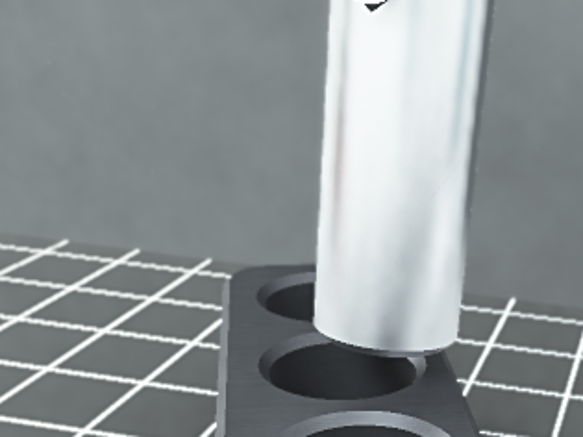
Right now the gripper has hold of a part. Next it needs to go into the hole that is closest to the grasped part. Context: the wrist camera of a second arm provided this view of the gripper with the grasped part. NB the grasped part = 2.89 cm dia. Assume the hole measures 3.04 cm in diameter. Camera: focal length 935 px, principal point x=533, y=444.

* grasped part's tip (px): x=385, y=337
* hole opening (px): x=343, y=362
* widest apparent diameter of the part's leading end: 123 px
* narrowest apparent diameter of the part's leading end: 37 px
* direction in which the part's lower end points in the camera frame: [-0.14, 0.91, 0.39]
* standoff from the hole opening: 7.1 mm
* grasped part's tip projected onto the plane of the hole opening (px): x=385, y=368
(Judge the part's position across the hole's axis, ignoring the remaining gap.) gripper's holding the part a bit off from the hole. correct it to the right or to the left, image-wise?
to the left
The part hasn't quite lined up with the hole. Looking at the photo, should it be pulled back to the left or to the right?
It should be pulled back to the left.
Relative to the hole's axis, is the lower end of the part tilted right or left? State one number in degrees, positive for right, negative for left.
-5
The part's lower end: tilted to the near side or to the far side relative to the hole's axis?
near side
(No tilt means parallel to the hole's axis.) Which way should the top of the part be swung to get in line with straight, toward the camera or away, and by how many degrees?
Toward the camera, 6°
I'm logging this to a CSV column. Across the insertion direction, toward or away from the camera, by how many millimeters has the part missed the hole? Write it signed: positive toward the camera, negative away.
2.8
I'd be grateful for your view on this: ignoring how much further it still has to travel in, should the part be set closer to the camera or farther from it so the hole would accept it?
farther
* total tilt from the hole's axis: 7°
